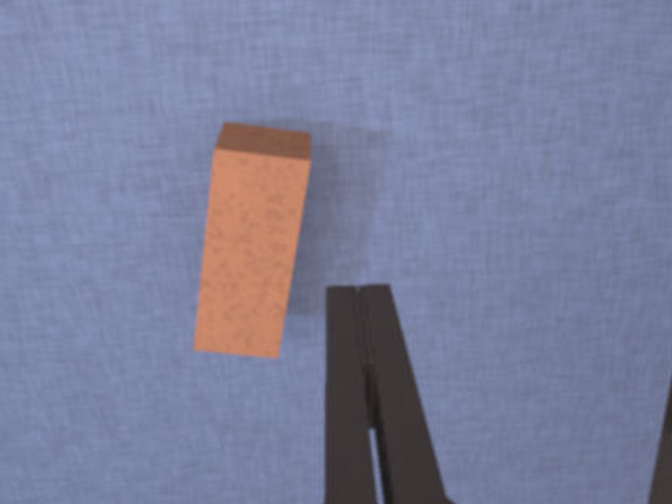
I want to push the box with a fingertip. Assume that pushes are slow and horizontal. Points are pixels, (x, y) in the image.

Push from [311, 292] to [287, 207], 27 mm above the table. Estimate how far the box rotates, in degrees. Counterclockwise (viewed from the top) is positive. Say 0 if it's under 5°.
13
